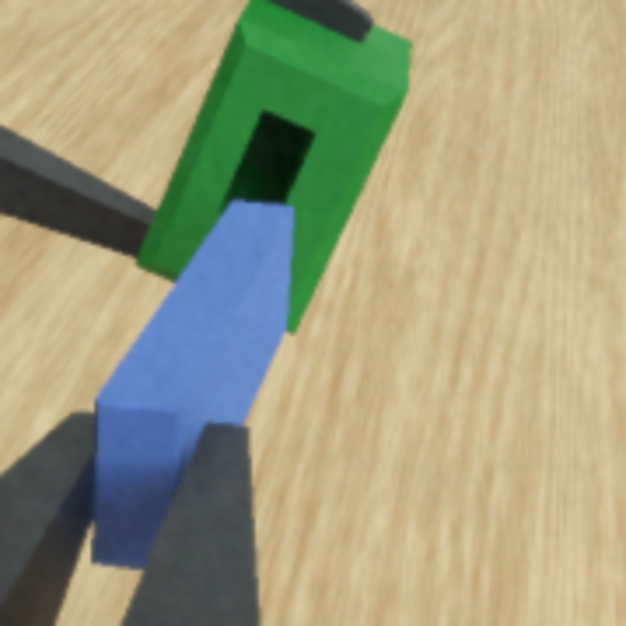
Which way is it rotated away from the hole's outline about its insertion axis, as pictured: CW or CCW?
CCW
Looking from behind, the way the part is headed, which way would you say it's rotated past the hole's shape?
Counterclockwise.
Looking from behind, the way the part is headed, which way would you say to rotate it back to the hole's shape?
Clockwise.
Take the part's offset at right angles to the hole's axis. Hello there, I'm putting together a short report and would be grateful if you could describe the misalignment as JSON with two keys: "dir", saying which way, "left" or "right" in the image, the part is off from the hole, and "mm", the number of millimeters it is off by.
{"dir": "right", "mm": 2.9}
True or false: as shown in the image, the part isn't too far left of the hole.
True
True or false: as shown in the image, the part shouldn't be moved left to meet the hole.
False
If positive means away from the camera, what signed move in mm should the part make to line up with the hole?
-3.6 mm
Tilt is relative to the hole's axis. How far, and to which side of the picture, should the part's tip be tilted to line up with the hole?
4° to the left
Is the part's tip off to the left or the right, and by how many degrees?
The right, 4°
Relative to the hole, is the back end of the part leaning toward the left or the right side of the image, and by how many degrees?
Toward the left side, 4 degrees
